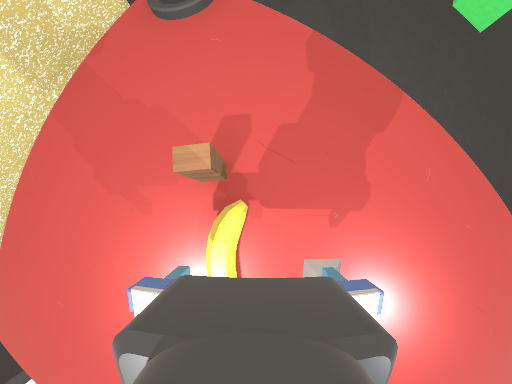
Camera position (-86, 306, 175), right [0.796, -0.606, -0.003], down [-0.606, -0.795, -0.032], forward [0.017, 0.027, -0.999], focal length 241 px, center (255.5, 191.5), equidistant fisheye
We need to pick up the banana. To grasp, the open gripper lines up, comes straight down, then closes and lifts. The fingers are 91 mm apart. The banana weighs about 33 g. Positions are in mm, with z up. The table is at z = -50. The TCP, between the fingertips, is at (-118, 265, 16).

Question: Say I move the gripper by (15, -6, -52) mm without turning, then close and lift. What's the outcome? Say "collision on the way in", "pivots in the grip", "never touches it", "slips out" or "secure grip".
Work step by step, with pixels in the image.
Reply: Open fingertips: (222, 252) and (323, 252)
Their height above the table: 15 mm
Way in: a finger hits the banana at (212, 255).
Answer: collision on the way in
